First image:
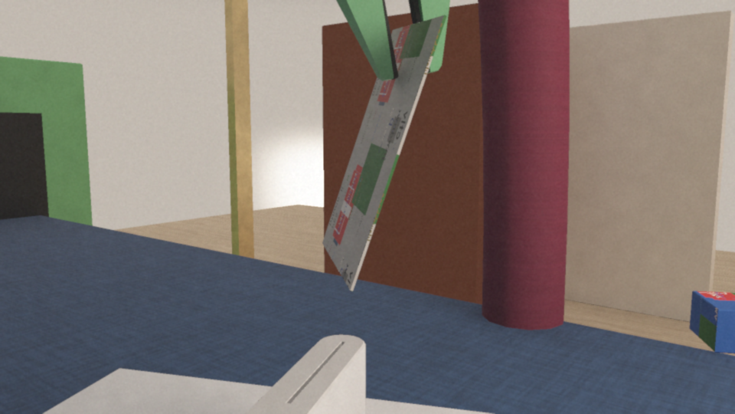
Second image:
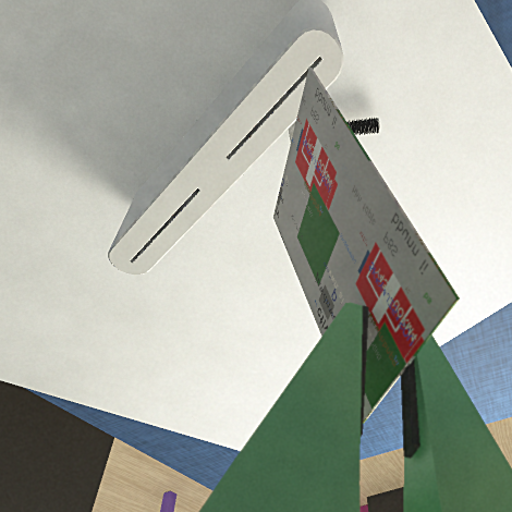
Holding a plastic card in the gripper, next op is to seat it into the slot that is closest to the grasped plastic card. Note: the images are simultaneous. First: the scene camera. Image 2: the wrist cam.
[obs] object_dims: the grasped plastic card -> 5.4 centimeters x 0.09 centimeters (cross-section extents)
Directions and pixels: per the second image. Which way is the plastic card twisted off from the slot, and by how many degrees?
Counterclockwise, 30°

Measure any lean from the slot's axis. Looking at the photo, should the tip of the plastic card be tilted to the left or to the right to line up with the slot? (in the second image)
To the right.

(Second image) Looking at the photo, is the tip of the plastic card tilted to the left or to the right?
To the left.

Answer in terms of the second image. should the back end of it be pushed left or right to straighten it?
left

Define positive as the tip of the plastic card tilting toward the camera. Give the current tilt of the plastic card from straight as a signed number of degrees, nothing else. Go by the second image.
8

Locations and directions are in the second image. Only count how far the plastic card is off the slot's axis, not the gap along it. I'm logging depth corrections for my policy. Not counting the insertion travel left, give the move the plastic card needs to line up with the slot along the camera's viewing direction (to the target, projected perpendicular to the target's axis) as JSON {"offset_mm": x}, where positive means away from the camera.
{"offset_mm": 1.8}

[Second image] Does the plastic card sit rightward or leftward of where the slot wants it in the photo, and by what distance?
Rightward, 6.9 mm

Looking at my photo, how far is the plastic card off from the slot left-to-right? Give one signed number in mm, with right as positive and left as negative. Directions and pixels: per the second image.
+6.9 mm

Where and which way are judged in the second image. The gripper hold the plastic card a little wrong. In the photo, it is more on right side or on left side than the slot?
Right side
